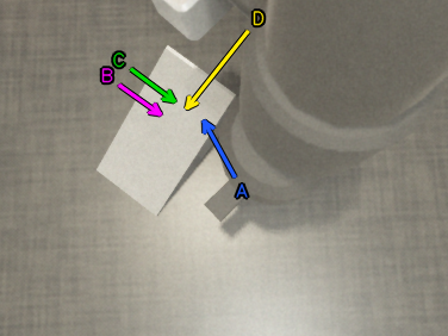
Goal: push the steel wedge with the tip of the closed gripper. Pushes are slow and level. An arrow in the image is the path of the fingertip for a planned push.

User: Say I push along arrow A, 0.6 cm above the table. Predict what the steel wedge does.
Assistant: It slides, and turns counterclockwise by about 10° (seen from above).

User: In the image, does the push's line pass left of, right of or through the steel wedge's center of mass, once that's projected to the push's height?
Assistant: Right of it
